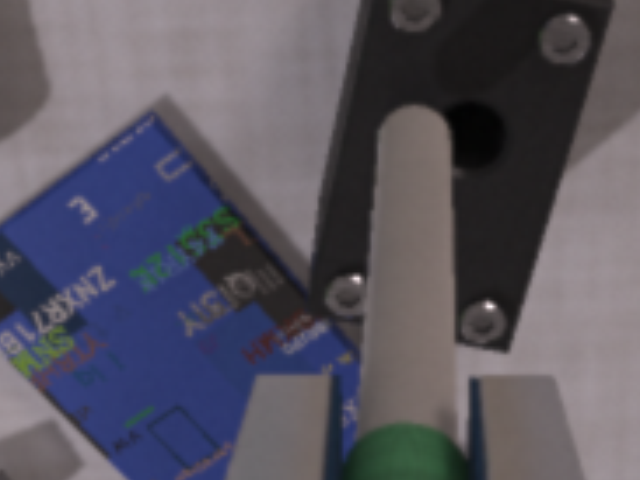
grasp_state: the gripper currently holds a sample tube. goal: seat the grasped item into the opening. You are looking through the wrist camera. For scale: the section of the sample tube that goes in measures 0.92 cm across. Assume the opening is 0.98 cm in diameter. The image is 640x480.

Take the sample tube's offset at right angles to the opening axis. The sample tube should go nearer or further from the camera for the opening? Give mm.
Further, 4 mm.

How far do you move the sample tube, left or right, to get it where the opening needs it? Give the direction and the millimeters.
7 mm right
